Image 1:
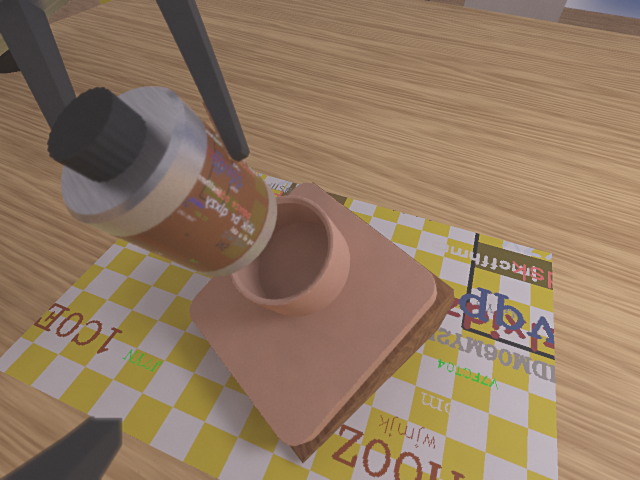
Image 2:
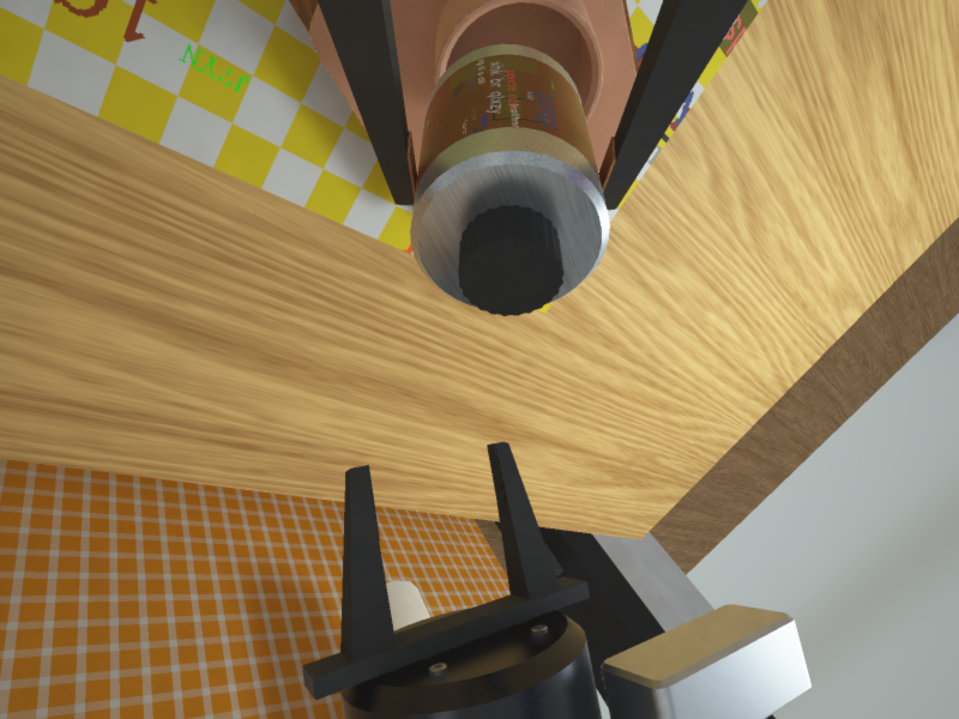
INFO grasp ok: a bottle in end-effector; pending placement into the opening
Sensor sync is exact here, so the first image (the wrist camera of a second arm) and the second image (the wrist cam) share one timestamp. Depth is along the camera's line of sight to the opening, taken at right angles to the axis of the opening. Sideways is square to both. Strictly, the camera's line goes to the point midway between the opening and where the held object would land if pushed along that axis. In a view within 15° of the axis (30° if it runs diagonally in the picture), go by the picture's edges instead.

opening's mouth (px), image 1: (278, 247)
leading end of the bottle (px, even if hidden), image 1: (229, 224)
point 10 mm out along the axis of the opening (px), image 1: (269, 240)
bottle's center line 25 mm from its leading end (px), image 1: (192, 199)
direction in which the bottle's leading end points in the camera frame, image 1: [0.38, 0.36, 0.86]
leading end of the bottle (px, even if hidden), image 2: (503, 125)
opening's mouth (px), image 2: (518, 87)
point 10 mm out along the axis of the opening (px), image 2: (520, 101)
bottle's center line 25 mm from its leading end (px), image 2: (505, 168)
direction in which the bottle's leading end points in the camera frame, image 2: [0.00, -0.77, 0.63]
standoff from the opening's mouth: 32 mm
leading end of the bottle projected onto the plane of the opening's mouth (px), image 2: (498, 76)
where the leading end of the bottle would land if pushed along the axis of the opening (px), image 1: (263, 248)
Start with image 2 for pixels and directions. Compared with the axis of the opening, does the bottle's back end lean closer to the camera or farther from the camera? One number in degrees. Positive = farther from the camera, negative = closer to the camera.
-2
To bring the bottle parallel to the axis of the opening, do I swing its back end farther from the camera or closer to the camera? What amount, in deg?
2° farther
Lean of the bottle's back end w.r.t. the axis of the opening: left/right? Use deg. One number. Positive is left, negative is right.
2
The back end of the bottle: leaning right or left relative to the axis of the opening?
left
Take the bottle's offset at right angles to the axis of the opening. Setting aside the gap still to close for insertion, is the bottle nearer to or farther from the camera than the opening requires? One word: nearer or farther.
nearer
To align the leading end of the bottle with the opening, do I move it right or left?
right
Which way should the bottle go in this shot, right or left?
It should go right.
